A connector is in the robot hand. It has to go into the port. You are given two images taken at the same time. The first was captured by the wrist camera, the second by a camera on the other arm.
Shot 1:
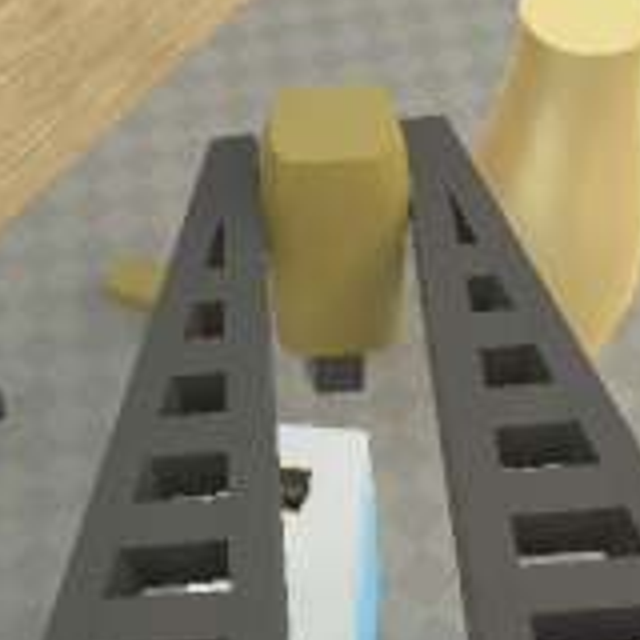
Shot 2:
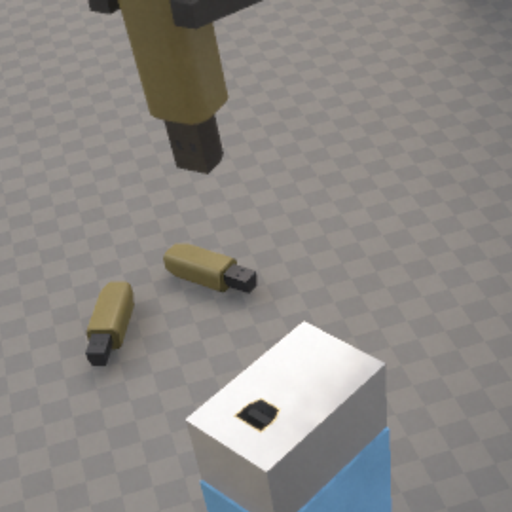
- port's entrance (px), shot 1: (284, 488)
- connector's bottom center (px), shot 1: (337, 367)
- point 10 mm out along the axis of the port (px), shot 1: (279, 465)
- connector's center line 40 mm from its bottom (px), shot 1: (332, 146)
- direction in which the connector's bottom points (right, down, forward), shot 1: [0.05, 0.58, 0.82]
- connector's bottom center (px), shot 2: (202, 162)
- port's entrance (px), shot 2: (259, 414)
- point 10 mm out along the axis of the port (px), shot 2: (253, 384)
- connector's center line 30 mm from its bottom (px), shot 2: (166, 12)
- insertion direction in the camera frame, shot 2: [0.12, 0.65, 0.75]
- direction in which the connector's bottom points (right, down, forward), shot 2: [0.16, 0.64, 0.75]
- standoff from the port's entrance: 60 mm
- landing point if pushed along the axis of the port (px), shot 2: (242, 373)
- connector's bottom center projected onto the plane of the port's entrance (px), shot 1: (354, 539)
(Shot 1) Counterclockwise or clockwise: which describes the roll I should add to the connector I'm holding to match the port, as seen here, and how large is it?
Clockwise, 11°.
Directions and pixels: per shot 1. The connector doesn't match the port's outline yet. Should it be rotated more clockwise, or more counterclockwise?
It should be rotated more clockwise.
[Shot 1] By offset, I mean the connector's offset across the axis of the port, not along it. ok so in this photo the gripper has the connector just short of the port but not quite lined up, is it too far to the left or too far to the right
too far to the right
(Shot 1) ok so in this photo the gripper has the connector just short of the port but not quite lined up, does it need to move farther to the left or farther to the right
farther to the left
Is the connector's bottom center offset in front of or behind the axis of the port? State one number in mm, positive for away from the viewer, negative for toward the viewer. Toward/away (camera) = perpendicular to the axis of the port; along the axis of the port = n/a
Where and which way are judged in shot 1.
-11
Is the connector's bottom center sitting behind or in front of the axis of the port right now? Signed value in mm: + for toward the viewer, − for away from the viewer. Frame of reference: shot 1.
11
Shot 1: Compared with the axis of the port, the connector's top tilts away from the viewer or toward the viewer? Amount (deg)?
away, 1°
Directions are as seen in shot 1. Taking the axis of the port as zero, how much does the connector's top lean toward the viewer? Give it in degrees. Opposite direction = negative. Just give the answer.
-1
